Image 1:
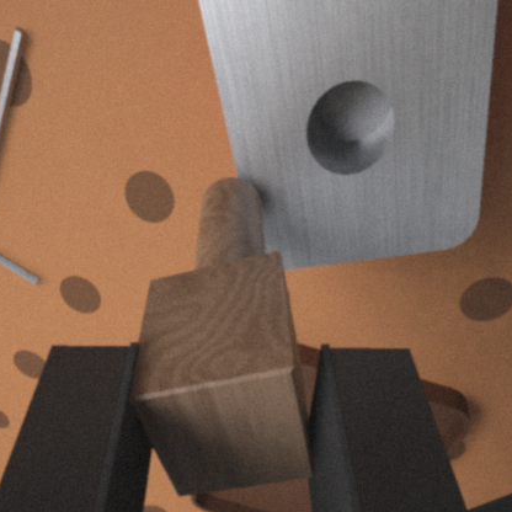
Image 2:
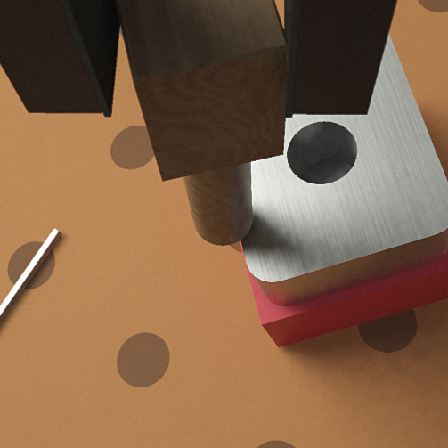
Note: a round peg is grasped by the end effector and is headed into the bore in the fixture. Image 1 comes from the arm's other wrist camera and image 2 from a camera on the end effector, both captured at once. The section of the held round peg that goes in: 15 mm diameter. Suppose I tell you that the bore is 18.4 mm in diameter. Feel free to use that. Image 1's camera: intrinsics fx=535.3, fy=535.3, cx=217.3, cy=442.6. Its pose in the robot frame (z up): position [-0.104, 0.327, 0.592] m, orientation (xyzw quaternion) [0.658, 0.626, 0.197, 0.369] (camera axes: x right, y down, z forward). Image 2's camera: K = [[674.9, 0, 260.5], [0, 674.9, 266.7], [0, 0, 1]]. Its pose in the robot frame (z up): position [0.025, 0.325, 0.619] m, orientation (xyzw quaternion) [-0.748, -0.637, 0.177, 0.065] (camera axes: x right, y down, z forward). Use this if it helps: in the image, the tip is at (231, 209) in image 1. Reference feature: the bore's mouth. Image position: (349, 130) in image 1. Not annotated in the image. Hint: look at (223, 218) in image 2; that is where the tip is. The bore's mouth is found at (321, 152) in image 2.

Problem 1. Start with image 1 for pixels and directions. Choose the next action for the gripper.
Tilt the round peg's back end 10 degrees to the left and 3 degrees further from the camera, pivoting on its tip. Move the round peg 20.9 mm to the right and 22.9 mm nearer to the camera. Then slide it straight in.
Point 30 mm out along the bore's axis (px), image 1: (342, 189)
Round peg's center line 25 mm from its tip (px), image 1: (230, 260)
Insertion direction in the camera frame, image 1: [0.20, -0.73, 0.65]
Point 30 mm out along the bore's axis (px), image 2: (308, 86)
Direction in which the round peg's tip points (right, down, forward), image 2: [0.00, 0.34, 0.94]
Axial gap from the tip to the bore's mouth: 2.9 mm
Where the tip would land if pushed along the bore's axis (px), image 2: (225, 222)
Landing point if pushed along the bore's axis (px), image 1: (233, 203)
